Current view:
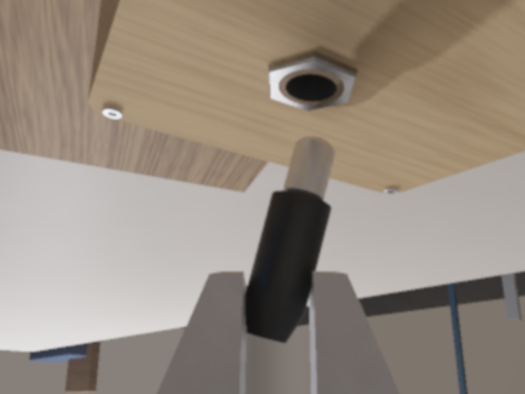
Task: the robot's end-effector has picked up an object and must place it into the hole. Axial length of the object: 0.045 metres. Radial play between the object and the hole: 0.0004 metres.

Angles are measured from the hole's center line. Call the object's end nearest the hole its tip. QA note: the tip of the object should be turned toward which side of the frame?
Left

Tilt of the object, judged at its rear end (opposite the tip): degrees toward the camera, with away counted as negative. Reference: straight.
-1.7°

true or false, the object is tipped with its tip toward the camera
true

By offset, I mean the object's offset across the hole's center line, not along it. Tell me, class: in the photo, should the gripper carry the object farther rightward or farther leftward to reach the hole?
It should carry it farther leftward.

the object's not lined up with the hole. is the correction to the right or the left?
to the left

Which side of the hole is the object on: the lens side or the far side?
the far side
